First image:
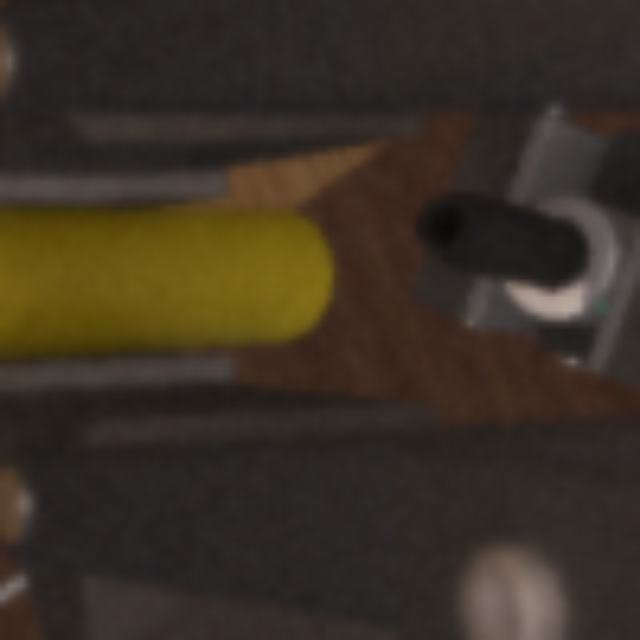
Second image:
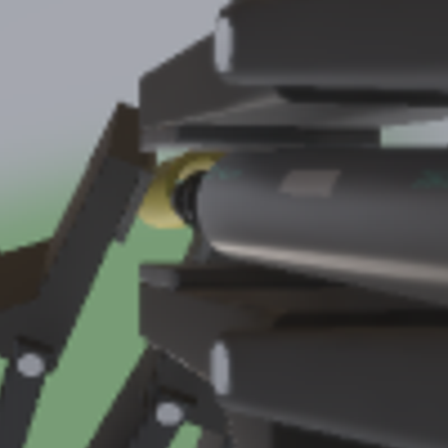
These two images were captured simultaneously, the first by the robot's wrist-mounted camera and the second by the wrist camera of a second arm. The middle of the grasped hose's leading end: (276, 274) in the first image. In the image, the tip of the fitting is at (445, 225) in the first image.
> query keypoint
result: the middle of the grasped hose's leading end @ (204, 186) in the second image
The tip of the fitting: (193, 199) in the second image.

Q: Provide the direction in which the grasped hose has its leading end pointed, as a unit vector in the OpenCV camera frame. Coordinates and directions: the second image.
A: [0.15, -0.01, -0.99]
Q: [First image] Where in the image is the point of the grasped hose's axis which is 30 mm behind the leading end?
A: (62, 282)
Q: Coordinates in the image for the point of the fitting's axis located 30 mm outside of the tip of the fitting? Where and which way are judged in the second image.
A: (138, 194)
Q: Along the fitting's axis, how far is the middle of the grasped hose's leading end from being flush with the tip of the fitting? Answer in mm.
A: 22.2 mm
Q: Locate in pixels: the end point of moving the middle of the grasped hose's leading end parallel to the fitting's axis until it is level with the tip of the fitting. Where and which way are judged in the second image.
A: (251, 189)
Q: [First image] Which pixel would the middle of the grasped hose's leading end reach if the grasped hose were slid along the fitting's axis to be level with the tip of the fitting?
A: (404, 301)
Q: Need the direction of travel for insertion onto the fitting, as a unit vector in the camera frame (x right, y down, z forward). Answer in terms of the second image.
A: [0.28, 0.05, -0.96]
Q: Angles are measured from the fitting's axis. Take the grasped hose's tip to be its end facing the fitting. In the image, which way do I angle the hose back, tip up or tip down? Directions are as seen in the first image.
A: Tip down
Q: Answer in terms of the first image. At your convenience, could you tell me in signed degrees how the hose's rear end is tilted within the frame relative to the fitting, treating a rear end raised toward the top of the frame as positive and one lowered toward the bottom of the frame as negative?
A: -8°
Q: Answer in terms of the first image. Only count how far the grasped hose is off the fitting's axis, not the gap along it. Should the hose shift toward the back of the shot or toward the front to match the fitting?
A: Toward the front
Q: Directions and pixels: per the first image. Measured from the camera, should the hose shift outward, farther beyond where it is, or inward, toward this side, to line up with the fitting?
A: Inward
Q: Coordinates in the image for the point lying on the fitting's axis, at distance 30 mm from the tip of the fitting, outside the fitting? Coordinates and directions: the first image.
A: (269, 177)
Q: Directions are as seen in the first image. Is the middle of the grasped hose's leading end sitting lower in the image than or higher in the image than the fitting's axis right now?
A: lower
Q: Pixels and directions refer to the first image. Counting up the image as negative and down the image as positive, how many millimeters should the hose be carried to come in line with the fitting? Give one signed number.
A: -8.2 mm
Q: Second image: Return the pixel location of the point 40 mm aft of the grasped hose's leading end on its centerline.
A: (167, 195)
